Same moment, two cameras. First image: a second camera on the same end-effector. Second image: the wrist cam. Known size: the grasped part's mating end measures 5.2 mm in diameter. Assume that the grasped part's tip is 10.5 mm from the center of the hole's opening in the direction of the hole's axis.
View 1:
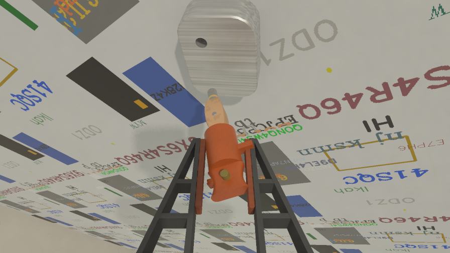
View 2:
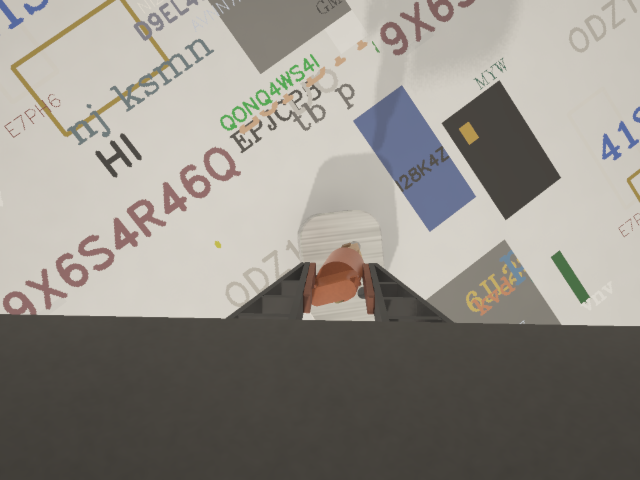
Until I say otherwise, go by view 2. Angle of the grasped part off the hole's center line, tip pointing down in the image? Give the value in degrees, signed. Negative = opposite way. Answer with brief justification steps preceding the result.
Tip at (354, 246)
50 mm back along its center line: (337, 281)
If it were straight, that would be at (386, 258)
The difference has a component of 23.7 px down in the image
At about 2.97 px/mm, that's 23.7 / 2.97 = 8.0 mm
Its back end leans asin(8.0 / 50) = 9° that way, so its tip points up in the image
So: -9
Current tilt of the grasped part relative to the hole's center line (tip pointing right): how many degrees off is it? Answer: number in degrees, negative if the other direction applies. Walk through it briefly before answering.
Tip at (354, 246)
50 mm back along its center line: (337, 281)
If it were straight, that would be at (386, 258)
The difference has a component of 46.1 px left
At about 2.92 px/mm, that's 46.1 / 2.92 = 15.8 mm
Its back end leans asin(15.8 / 50) = 18° that way, so its tip points right
So: +18
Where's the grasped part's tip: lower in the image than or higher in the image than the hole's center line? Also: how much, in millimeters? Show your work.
Tip at (354, 246), hole at (363, 292)
Gap along the axis ≈ 10.5 mm
Pushed straight in, it lands at (350, 244)
Its miss has a component of 48.3 px up in the image
Scale that way ≈ 2.12 px/mm
Offset = 48.3 / 2.12 = 22.8 mm
So: 22.8 mm higher
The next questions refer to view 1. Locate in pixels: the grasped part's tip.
(212, 91)
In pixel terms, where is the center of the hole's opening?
(201, 42)
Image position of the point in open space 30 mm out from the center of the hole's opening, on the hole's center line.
(185, 87)
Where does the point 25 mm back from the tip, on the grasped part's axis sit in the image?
(218, 124)
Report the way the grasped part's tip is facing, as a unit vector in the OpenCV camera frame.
[-0.15, -0.71, 0.69]
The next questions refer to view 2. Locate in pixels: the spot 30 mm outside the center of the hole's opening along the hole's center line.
(380, 306)
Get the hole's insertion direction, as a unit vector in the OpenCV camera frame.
[-0.13, -0.07, 0.99]
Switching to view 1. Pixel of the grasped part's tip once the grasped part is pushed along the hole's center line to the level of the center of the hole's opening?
(215, 77)
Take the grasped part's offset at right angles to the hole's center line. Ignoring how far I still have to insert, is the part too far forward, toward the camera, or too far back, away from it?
It's too far back.
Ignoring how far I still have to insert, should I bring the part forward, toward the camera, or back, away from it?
I should bring it forward.
